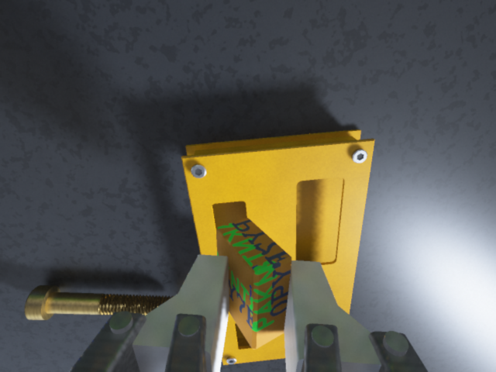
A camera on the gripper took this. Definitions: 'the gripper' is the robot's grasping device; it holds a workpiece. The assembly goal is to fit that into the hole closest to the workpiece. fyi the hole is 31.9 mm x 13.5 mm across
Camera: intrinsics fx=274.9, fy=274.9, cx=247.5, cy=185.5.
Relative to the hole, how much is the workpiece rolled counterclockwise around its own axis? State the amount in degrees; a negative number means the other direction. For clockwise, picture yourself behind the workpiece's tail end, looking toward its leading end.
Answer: -5
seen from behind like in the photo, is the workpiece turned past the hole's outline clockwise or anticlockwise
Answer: clockwise
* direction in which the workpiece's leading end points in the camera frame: [-0.51, -0.38, 0.77]
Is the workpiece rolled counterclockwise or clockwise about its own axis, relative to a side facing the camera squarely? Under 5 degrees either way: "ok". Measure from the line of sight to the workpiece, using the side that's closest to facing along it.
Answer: clockwise
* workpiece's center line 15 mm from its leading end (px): (255, 285)
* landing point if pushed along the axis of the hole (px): (231, 227)
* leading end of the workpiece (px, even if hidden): (232, 257)
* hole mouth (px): (232, 234)
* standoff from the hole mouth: 18.1 mm
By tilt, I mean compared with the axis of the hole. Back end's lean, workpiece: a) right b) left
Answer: a
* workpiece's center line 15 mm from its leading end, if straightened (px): (233, 291)
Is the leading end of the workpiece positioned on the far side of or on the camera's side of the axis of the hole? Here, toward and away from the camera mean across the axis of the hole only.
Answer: camera's side
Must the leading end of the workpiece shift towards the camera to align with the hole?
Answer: no
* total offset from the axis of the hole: 3.9 mm
